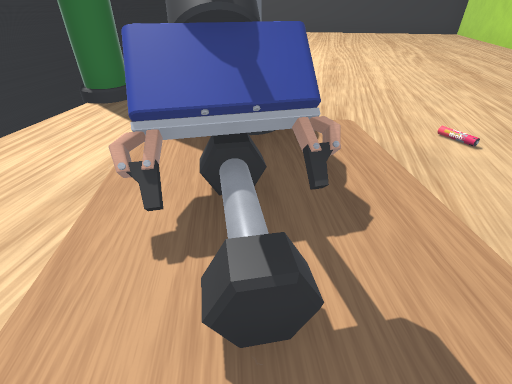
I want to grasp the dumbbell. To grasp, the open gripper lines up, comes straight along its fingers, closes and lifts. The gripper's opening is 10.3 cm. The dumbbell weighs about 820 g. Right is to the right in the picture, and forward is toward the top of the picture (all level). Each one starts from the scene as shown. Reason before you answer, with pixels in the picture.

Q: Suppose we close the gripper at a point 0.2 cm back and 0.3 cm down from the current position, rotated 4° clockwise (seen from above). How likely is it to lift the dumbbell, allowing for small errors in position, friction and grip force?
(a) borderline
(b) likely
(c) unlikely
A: Open fingertips: [162, 210] and [314, 196]
Their height above the table: 2.6 cm
Way in: clear.
The fingers overlap it by 1.9 cm from their tips.
Width at the pads: 2.3 cm
Once gripped, the pads press on it head-on.
Weight: about 820 g
Center of mass: [242, 208]
The pads can hold that.
Answer: b

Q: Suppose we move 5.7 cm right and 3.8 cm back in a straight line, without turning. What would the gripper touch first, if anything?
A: Path of the gripper's tip: [241, 197] to [339, 235]
Height above the table: 2.9 cm to 2.9 cm
After 5.5 cm, a finger hits the dumbbell at [229, 241].
Answer: The dumbbell

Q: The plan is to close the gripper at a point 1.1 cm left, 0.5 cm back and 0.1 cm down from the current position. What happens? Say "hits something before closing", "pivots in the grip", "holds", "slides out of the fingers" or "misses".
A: Open fingertips: [142, 214] and [297, 193]
Their height above the table: 2.8 cm
Way in: clear.
The fingers overlap it by 1.7 cm from their tips.
Width at the pads: 2.3 cm
Once gripped, the pads press on it about 5° from head-on.
Weight: about 820 g
Center of mass: [242, 208]
The pads can hold that.
Answer: holds

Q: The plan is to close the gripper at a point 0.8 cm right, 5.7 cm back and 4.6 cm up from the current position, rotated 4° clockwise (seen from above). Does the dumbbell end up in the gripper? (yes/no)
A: Open fingertips: [119, 198] and [367, 176]
Their height above the table: 7.5 cm
Way in: clear.
Between the pads: nothing. They close 3.3 cm short of it.
Answer: no

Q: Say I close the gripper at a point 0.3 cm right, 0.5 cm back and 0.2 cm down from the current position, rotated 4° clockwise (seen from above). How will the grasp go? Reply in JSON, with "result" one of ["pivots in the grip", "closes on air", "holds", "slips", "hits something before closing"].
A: Open fingertips: [165, 211] and [319, 197]
Their height above the table: 2.7 cm
Way in: clear.
The fingers overlap it by 1.8 cm from their tips.
Width at the pads: 2.3 cm
Once gripped, the pads press on it head-on.
Weight: about 820 g
Center of mass: [242, 208]
The pads can hold that.
Answer: {"result": "holds"}
